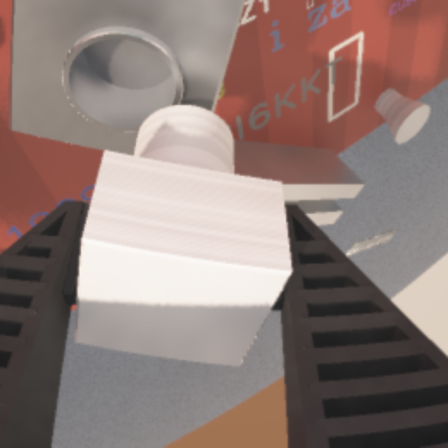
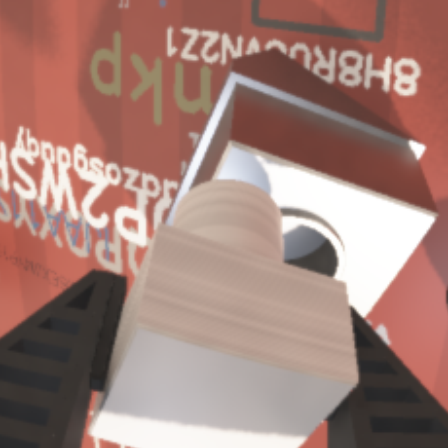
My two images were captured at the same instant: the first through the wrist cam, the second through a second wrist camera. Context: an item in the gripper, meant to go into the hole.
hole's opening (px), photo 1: [121, 85]
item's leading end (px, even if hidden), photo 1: [185, 138]
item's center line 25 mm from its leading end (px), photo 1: [179, 213]
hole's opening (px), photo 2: [284, 264]
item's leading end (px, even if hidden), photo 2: [228, 216]
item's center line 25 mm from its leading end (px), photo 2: [221, 301]
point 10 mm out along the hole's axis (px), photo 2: [285, 294]
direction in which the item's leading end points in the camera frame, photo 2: [0.00, -0.47, 0.88]
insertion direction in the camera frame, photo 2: [-0.01, -0.45, 0.90]
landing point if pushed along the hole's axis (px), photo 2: [229, 209]
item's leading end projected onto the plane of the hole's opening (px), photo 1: [186, 131]

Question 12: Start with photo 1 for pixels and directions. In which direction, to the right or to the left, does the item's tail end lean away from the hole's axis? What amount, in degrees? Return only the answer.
0°

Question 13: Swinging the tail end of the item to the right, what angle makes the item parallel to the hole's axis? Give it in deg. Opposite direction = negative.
0

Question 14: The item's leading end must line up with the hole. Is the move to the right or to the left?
left

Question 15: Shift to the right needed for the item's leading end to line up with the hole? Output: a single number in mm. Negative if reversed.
-17.2

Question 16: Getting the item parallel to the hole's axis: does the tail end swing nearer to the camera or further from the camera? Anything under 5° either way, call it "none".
none

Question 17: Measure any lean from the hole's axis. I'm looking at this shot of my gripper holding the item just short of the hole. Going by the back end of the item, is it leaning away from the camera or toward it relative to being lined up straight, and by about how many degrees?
Toward the camera, 2°

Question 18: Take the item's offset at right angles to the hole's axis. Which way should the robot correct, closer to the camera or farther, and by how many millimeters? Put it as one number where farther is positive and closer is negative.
-10.5 mm
